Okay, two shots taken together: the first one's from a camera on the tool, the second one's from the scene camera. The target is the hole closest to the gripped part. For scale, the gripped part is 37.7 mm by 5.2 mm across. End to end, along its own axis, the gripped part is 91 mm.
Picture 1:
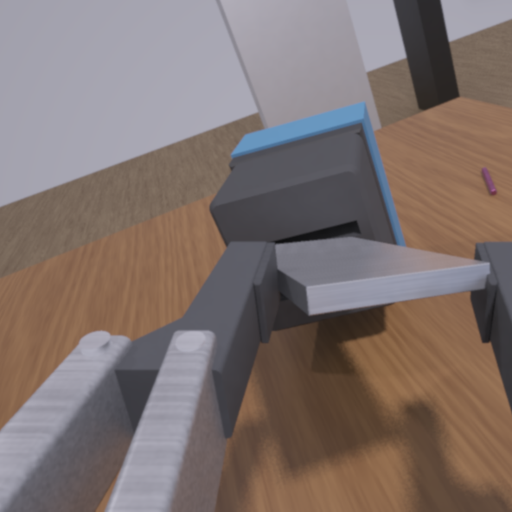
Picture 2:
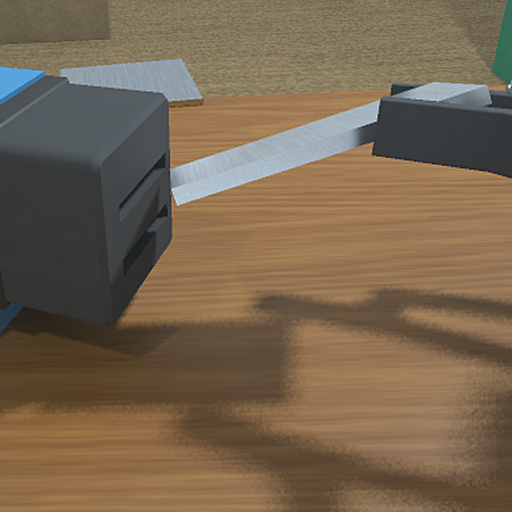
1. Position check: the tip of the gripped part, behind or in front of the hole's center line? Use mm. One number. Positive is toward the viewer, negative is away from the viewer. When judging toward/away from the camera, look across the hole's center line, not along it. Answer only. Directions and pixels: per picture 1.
1.1
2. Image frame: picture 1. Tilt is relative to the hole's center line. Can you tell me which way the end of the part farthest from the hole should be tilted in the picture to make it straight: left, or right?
Left
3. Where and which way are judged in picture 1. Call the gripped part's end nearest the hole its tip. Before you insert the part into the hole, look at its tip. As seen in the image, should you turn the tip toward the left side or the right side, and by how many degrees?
The right side, 14 degrees
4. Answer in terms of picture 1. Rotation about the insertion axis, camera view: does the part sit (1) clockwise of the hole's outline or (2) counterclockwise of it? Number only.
1
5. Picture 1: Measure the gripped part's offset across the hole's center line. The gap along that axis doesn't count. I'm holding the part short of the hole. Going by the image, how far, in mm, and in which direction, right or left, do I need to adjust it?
2.1 mm, right
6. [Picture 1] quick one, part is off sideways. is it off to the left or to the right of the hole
to the left
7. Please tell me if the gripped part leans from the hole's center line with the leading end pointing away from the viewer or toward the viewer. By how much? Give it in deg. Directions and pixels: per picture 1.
Away, 28°
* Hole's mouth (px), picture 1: [308, 240]
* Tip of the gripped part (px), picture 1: [299, 249]
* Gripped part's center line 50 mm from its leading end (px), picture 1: [341, 264]
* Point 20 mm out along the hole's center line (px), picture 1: [301, 268]
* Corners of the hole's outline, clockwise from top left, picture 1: [256, 245], [356, 220], [361, 234], [262, 259]
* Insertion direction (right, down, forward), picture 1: [0.00, -0.49, 0.87]
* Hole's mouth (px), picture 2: [144, 185]
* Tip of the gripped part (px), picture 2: [172, 186]
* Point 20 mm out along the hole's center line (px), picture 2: [203, 194]
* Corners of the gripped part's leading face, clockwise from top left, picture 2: [169, 169], [174, 183], [176, 205], [170, 189]
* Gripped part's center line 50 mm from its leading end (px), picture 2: [327, 135]
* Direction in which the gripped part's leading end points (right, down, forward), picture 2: [-0.94, 0.31, 0.10]
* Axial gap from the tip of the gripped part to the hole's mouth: 10.2 mm
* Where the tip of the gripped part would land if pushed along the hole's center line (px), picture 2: [142, 181]
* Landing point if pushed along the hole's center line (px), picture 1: [303, 236]
